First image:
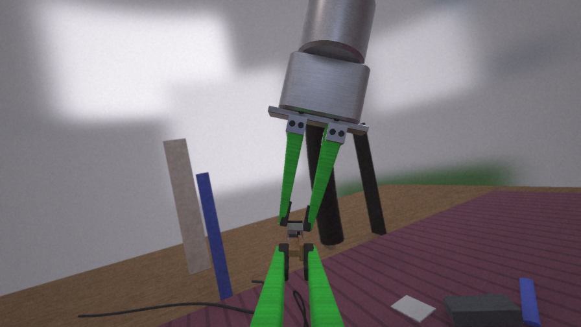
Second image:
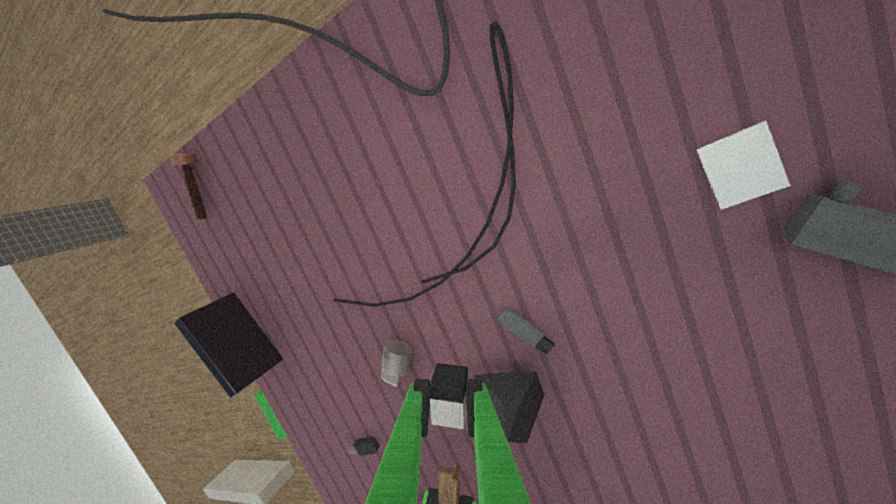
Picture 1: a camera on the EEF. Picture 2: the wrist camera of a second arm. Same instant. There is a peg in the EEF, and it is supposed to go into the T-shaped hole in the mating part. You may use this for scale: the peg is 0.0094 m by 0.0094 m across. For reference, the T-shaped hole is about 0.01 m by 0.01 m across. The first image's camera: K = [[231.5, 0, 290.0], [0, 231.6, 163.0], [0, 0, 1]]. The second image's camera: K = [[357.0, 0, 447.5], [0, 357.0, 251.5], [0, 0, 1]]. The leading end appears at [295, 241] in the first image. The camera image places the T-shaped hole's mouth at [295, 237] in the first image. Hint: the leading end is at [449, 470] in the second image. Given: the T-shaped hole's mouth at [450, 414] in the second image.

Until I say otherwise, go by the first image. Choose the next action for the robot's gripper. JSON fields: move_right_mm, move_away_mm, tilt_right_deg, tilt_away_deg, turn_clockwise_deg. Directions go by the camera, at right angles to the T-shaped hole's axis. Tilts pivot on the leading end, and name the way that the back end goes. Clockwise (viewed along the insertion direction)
{"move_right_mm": -0.4, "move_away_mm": 8.5, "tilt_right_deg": -1, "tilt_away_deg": 14, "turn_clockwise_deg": 1}
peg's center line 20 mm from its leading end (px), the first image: [295, 246]
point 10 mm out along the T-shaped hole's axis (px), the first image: [295, 242]
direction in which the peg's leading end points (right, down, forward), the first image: [0.01, 0.15, 0.99]
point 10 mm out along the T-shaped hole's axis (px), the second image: [451, 429]
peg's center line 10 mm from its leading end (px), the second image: [448, 488]
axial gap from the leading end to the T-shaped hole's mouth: 28 mm
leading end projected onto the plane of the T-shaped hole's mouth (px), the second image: [447, 429]
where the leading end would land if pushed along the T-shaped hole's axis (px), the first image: [295, 228]
